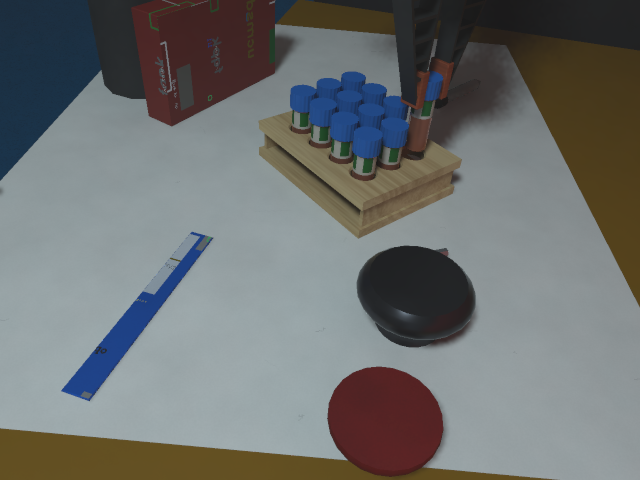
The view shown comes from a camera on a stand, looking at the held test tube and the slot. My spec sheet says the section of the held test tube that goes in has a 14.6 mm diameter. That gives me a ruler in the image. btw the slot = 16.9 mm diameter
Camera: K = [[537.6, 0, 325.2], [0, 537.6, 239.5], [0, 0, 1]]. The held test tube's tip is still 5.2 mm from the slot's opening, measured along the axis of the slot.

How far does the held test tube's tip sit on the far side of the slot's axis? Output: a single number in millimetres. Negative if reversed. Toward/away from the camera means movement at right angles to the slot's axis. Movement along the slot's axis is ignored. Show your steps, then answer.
Tip at [414, 146], slot at [412, 152]
Gap along the axis ≈ 5.2 mm
Pushed straight in, it lands at [413, 153]
Its miss has a component of 0.4 px to the near side
Scale that way ≈ 0.74 px/mm
Offset = 0.4 / 0.74 = 0.5 mm
=> -0.5
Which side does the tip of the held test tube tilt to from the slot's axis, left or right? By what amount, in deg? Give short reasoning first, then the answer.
Tip at [414, 146]
20 mm back along its center line: [419, 121]
If it were straight, that would be at [419, 120]
The difference has a component of 0.1 px left
At about 1.51 px/mm, that's 0.1 / 1.51 = 0.1 mm
Its back end leans asin(0.1 / 20) = 0° that way
=> 0 degrees
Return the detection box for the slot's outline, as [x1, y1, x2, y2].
[400, 146, 424, 159]
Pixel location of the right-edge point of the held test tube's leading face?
[424, 148]
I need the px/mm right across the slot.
1.4
